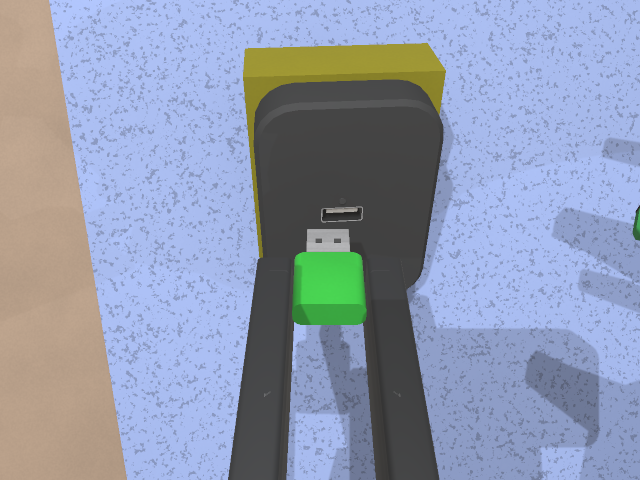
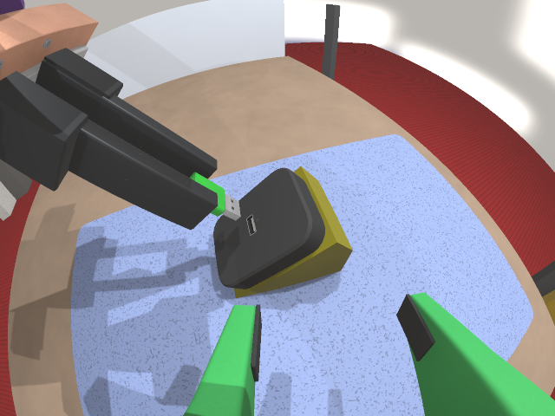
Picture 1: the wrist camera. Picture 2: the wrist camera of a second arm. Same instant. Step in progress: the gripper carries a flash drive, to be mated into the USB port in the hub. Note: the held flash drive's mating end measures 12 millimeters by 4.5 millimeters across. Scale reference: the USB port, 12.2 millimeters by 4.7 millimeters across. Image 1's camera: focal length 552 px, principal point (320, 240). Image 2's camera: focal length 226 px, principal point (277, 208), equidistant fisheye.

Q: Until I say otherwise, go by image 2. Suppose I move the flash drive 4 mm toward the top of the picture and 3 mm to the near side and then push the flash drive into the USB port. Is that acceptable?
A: No. That move goes the wrong way. Swing the flash drive's rear end 3.4° toward the bottom of the picture and 3.2° to the near side, pivoting on its tip. Shift the flash drive 4 mm toward the bottom of the picture and 3 mm to the near side. Then push it straight in.
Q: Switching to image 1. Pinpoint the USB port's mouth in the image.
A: (342, 214)
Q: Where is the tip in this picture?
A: (327, 234)
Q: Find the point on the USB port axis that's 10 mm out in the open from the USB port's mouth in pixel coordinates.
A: (345, 234)
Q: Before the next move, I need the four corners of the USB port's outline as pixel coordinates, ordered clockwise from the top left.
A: (322, 209), (362, 207), (361, 219), (322, 221)
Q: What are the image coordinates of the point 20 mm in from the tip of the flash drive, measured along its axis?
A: (328, 281)
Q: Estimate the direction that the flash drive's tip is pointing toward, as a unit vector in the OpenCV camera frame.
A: [0.00, -0.62, 0.78]
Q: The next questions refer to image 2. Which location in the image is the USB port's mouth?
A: (251, 224)
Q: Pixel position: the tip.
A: (237, 210)
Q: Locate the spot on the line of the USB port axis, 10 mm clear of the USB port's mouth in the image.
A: (238, 219)
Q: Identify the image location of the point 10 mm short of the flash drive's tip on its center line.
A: (223, 203)
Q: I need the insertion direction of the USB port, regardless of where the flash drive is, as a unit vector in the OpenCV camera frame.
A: [0.63, 0.33, 0.70]
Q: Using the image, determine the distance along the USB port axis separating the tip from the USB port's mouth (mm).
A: 11
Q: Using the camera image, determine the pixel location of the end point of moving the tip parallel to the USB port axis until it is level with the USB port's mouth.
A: (250, 216)
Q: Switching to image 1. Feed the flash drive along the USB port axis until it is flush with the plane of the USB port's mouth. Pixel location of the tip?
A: (324, 212)
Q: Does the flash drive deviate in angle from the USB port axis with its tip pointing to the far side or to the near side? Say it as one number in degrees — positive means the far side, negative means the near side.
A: +1.1
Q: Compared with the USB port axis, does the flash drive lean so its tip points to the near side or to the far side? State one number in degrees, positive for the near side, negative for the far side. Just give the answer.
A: -1.1
